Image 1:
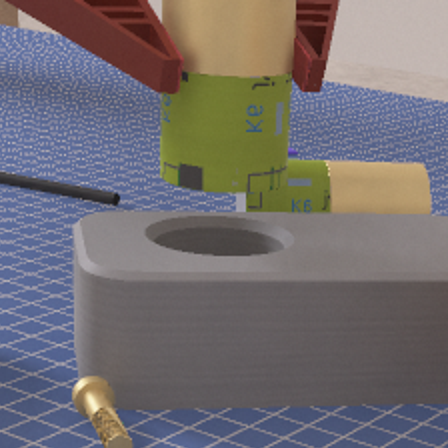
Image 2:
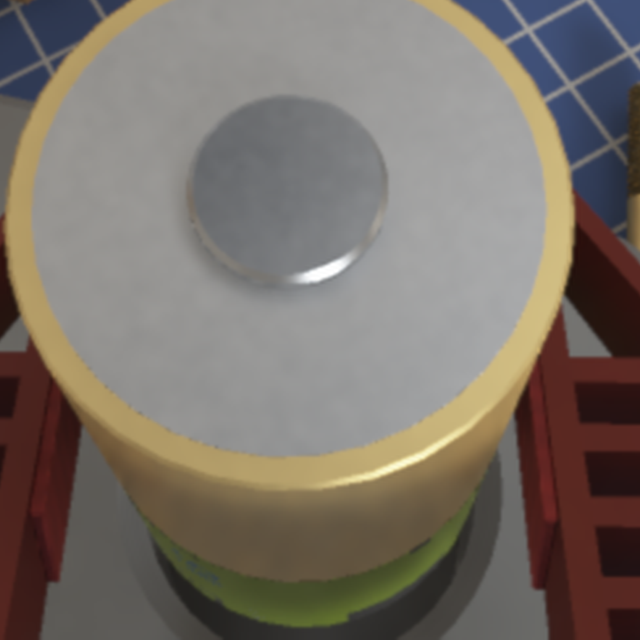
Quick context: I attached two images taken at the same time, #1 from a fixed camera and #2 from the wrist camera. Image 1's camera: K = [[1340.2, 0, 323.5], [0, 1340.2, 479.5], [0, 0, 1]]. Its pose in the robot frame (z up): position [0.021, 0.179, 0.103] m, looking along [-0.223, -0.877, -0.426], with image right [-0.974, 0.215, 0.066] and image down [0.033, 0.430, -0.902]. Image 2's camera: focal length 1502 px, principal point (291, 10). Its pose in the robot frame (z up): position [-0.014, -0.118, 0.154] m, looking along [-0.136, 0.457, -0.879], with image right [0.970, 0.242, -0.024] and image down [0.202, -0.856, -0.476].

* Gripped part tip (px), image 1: (223, 179)
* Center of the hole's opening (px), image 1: (219, 234)
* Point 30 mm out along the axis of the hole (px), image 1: (224, 88)
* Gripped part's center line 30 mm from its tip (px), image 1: (228, 26)
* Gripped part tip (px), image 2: (305, 440)
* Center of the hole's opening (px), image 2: (308, 480)
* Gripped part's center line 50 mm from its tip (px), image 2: (288, 194)
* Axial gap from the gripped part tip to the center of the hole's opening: 11.8 mm
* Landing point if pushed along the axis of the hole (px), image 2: (307, 473)
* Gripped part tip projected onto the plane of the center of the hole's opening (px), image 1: (221, 235)

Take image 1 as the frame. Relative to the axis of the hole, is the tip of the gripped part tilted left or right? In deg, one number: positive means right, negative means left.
0

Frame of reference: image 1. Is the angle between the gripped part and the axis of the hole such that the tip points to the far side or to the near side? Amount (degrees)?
0°
